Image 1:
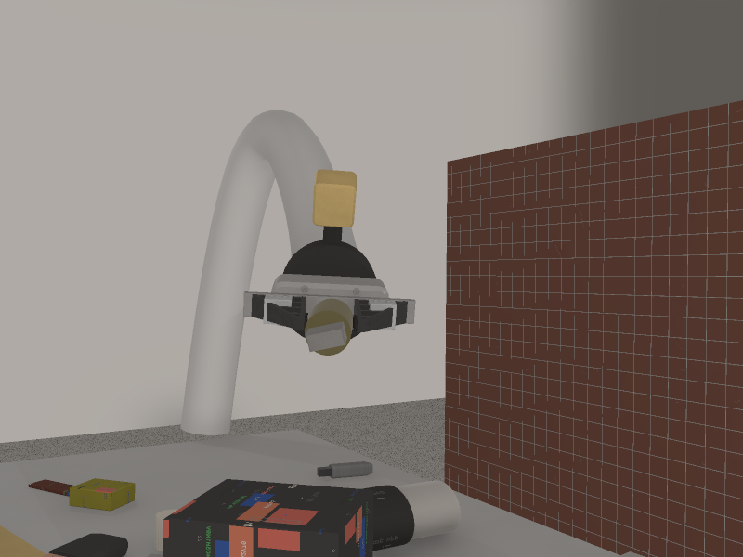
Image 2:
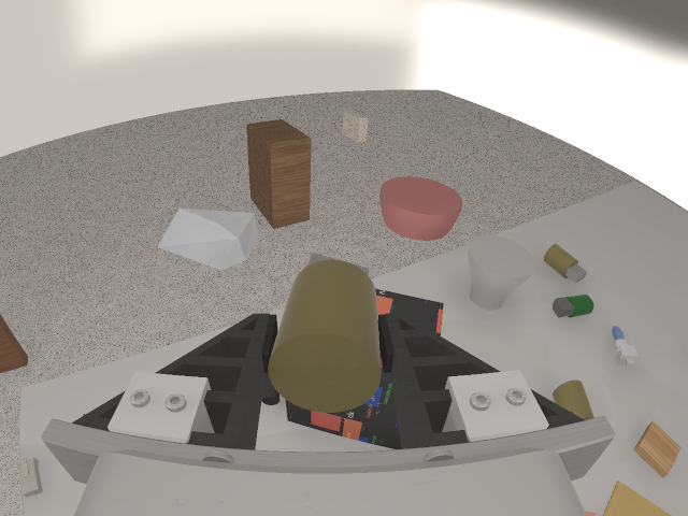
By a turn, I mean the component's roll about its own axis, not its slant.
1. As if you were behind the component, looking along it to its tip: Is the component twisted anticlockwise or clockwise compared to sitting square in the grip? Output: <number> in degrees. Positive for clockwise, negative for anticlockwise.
15.4
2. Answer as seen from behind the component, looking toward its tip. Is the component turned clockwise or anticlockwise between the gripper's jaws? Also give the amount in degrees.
15.4° clockwise
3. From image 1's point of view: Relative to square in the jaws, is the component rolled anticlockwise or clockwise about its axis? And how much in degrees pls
15.4° anticlockwise
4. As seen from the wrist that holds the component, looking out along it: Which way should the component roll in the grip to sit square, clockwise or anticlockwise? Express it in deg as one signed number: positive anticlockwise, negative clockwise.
15.4
